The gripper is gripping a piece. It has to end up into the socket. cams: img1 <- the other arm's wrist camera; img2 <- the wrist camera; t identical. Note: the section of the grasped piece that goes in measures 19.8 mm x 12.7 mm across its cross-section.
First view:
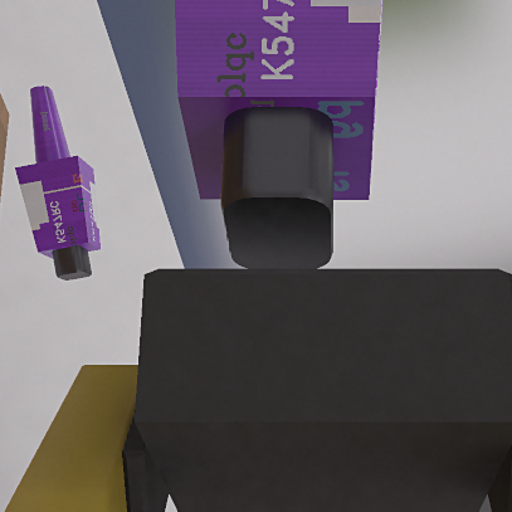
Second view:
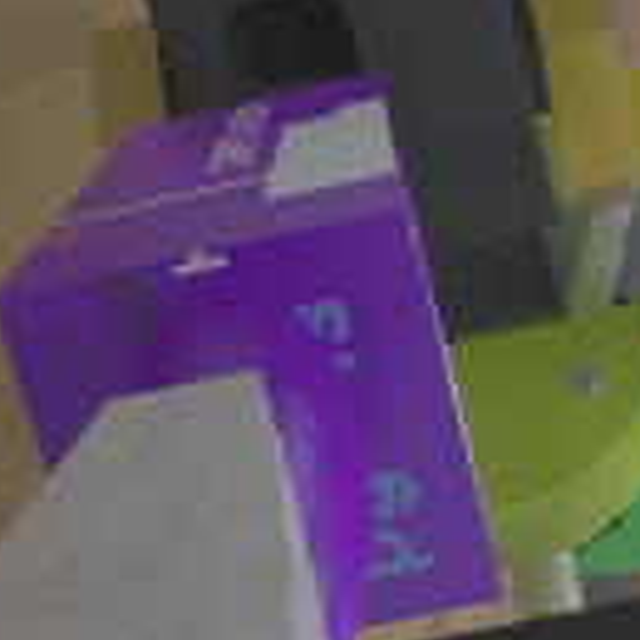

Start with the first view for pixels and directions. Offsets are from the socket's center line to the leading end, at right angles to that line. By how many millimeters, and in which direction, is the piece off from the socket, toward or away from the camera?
4.8 mm toward the camera
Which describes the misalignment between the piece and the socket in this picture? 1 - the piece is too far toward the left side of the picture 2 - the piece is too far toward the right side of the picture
1
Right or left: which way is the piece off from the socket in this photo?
It's off to the left.
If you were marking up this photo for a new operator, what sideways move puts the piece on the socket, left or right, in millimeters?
Right, 1.3 mm
